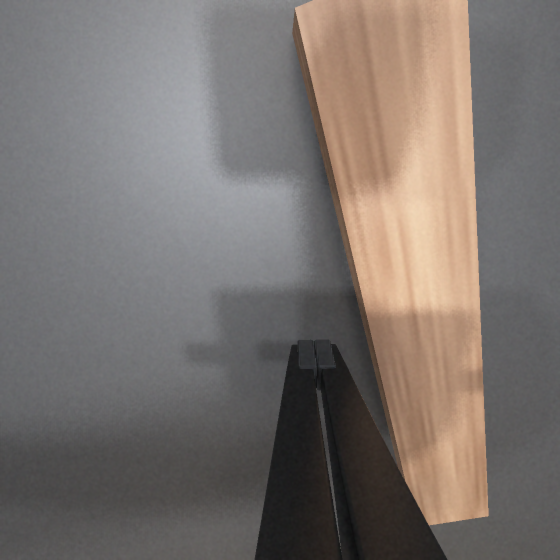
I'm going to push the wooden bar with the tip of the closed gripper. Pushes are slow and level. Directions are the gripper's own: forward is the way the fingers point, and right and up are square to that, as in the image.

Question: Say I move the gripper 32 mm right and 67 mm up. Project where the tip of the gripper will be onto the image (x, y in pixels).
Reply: [435, 156]

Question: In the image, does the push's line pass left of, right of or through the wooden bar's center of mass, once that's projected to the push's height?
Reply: Left of it

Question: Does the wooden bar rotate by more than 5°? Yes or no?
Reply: Yes
